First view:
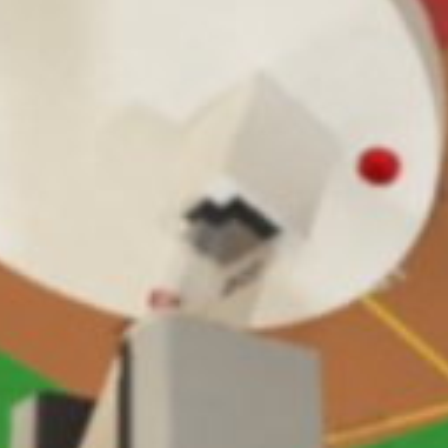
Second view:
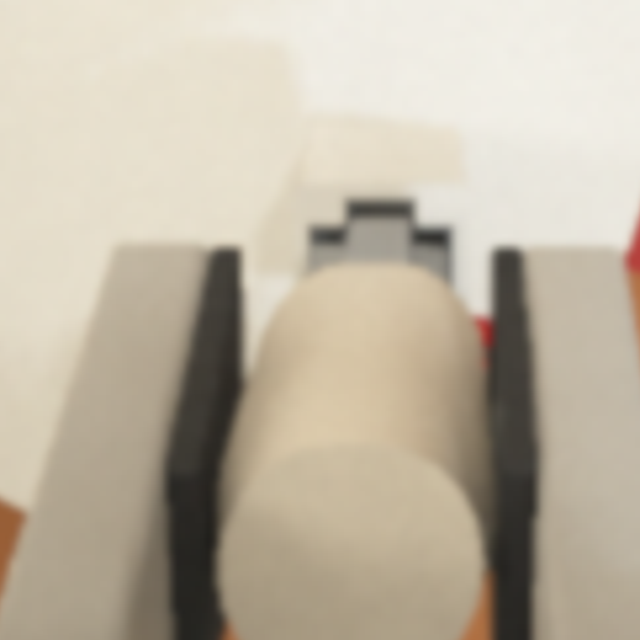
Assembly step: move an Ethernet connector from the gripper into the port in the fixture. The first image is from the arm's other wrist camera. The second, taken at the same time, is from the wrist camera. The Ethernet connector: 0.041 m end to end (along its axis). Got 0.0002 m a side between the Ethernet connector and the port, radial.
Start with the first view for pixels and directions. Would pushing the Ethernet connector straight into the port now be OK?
Yes. It's lined up and straight, so slide it straight in.
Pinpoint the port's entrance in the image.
[230, 233]
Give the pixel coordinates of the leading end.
[225, 251]
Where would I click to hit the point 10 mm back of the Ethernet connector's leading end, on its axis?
[204, 313]
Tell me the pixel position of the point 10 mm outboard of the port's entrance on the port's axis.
[208, 295]
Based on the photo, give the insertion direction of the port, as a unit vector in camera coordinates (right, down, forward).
[0.26, -0.85, 0.45]
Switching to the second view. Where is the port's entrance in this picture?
[380, 271]
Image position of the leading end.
[378, 286]
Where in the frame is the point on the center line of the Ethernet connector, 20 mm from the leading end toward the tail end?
[368, 394]
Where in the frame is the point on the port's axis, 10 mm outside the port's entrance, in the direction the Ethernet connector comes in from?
[375, 318]
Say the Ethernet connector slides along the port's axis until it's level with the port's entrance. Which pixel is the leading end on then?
[380, 273]
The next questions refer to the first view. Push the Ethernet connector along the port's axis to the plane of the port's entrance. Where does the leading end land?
[231, 234]
